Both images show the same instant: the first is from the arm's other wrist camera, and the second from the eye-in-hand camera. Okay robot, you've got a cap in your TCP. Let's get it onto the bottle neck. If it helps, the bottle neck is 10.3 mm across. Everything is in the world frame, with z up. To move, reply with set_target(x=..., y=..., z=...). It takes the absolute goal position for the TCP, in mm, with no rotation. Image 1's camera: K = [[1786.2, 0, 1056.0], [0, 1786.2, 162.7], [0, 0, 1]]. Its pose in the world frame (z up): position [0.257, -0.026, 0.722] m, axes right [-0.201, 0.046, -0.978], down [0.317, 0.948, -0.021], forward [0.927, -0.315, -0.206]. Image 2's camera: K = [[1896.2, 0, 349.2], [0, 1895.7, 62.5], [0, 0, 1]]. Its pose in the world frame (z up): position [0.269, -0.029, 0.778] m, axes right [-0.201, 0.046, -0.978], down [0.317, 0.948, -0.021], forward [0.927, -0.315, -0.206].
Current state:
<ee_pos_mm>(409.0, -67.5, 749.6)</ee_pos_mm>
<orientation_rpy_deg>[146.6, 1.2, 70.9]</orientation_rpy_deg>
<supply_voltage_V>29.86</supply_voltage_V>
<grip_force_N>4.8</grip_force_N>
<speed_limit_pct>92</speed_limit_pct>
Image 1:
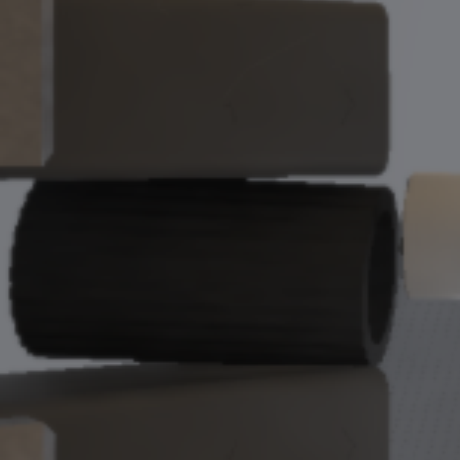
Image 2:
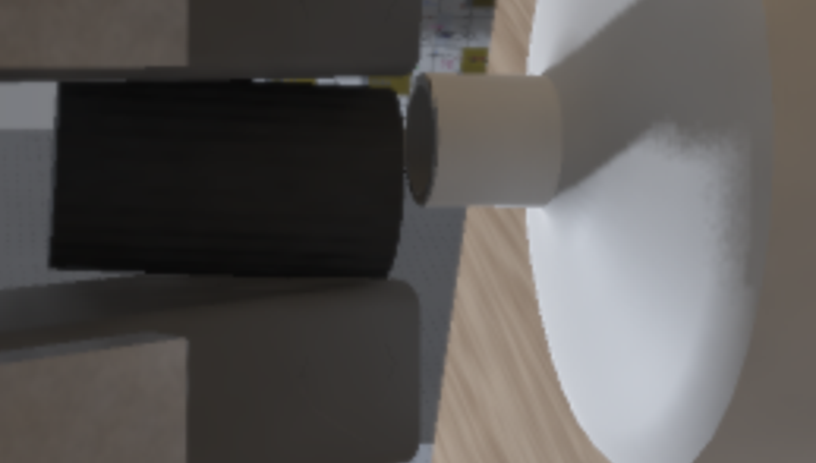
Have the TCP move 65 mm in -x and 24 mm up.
set_target(x=344.0, y=-67.5, z=773.6)
